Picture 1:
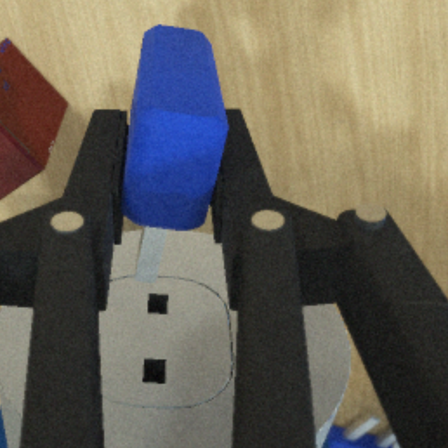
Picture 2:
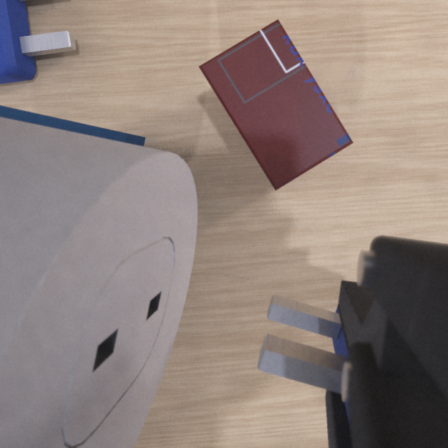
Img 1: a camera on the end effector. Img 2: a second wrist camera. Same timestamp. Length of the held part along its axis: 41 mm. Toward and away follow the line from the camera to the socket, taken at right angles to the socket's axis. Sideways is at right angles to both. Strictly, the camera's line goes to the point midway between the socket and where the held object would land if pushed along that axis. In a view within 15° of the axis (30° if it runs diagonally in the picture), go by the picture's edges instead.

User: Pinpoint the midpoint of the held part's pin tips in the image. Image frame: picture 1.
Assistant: [146, 239]

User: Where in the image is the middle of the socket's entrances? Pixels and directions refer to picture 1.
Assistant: [156, 335]

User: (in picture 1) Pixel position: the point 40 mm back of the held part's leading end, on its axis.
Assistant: [180, 68]

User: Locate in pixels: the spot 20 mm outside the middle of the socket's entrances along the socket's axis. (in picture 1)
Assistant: [161, 274]

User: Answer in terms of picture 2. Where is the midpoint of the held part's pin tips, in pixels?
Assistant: [265, 325]

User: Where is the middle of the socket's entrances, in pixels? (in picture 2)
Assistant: [133, 324]

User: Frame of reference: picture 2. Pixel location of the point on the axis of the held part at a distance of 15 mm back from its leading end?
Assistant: [329, 343]

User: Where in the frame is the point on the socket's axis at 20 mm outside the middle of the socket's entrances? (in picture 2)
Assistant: [226, 341]

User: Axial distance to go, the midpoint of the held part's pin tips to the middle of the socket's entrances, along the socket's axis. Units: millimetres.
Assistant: 27.5 mm

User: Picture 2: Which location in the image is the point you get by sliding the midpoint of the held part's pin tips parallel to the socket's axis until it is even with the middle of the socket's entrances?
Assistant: [142, 302]

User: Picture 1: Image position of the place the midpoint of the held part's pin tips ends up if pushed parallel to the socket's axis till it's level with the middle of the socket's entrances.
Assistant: [140, 326]

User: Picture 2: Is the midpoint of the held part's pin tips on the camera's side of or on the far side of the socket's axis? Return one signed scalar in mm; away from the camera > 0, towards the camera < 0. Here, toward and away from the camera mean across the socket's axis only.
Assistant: 0.8

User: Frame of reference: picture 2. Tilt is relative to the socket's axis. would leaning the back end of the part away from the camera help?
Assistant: no

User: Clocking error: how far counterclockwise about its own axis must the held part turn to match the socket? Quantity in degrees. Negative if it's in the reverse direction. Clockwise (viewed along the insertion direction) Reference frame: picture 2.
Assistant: -1

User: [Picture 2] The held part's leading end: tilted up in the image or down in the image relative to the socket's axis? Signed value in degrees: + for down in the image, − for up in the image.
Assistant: -5

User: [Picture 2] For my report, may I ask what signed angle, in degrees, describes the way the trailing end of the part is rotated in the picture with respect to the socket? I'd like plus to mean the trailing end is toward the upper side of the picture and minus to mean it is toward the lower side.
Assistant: -5°

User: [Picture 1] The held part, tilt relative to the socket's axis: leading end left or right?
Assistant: Left
